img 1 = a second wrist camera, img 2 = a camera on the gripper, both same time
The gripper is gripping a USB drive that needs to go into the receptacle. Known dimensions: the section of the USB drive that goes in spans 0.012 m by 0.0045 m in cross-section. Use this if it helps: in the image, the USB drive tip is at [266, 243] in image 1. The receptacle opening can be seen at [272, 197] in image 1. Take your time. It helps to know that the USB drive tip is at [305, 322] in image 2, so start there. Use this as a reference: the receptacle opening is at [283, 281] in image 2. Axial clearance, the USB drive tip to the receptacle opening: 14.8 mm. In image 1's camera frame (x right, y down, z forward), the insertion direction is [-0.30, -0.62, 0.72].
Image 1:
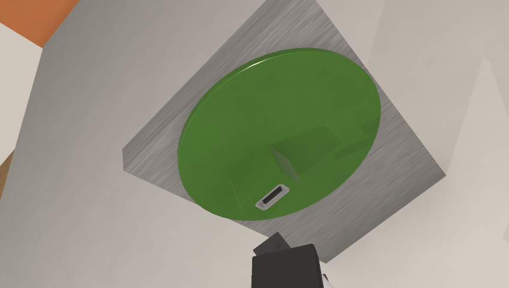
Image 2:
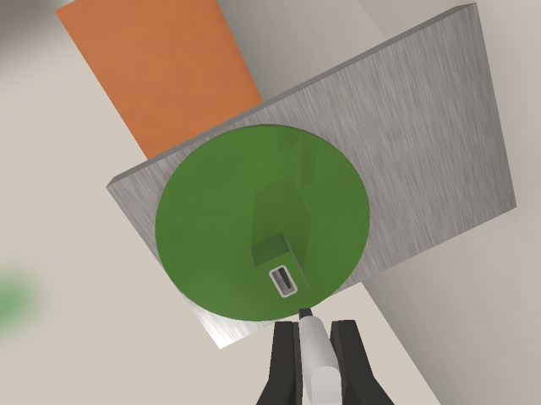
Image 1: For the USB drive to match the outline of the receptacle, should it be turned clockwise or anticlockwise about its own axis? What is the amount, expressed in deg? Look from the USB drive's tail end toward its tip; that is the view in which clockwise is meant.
anticlockwise, 22 degrees
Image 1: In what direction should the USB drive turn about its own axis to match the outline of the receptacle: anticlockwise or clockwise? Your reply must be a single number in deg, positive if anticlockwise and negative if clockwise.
22
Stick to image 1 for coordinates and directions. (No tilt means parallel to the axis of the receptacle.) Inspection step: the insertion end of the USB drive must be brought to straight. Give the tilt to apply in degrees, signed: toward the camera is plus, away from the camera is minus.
5°
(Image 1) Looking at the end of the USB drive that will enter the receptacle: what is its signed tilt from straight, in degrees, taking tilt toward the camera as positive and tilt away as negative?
-5°
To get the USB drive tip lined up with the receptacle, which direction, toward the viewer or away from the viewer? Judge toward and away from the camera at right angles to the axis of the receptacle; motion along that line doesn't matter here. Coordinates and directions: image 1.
toward
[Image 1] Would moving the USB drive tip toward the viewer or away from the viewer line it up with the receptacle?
toward
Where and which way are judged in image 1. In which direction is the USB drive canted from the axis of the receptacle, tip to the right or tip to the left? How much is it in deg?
left, 13 degrees
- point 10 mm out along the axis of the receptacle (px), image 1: [281, 216]
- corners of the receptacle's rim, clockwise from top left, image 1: [257, 204], [280, 185], [287, 190], [265, 208]
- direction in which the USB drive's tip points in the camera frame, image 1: [-0.47, -0.46, 0.75]
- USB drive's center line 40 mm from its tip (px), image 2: [326, 389]
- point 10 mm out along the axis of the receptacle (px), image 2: [288, 296]
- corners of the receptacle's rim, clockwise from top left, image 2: [271, 272], [283, 266], [295, 290], [284, 295]
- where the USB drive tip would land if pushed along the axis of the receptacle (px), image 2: [297, 299]
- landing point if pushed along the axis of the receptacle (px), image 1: [255, 214]
